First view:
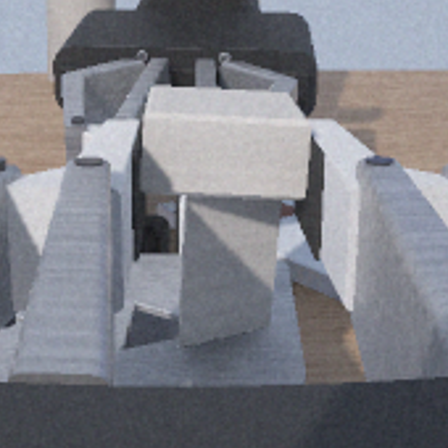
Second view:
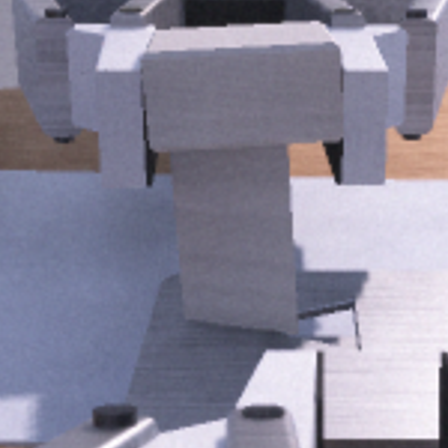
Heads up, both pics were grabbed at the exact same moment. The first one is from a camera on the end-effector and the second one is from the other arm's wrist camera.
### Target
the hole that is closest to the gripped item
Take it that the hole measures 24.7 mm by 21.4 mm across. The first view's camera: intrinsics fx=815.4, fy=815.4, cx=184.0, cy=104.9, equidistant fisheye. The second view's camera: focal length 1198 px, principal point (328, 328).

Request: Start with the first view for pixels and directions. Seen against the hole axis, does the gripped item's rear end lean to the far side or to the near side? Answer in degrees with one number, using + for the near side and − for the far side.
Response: +1

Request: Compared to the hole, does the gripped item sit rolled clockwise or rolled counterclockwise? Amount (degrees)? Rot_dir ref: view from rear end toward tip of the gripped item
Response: Counterclockwise, 3°

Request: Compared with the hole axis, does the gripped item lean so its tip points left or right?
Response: Left
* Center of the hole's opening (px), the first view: (161, 325)
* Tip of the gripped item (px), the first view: (209, 326)
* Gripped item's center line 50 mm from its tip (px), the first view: (224, 105)
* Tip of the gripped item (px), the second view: (258, 316)
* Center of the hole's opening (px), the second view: (317, 323)
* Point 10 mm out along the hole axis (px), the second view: (317, 272)
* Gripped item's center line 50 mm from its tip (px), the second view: (239, 40)
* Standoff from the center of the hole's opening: 0.8 mm
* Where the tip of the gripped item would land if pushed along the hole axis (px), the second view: (258, 320)
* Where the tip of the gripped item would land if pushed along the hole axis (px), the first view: (209, 329)
